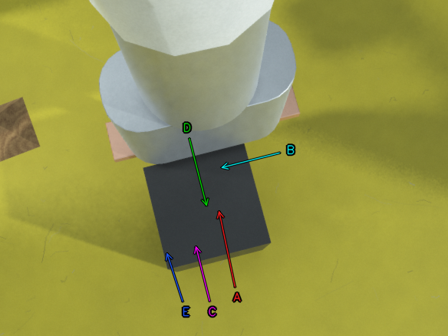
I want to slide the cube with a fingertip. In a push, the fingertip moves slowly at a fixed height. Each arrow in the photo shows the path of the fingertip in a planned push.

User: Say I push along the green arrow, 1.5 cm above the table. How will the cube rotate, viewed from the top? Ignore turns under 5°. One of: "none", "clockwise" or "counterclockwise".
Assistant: none
